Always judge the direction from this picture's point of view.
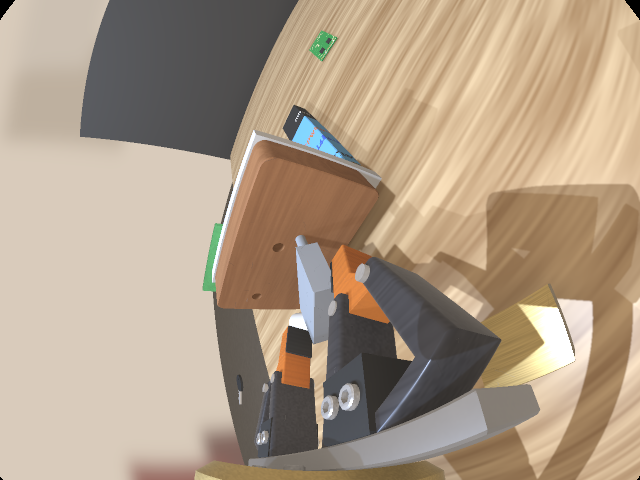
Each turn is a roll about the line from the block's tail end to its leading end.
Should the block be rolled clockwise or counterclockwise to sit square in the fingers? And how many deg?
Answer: clockwise, 26 degrees
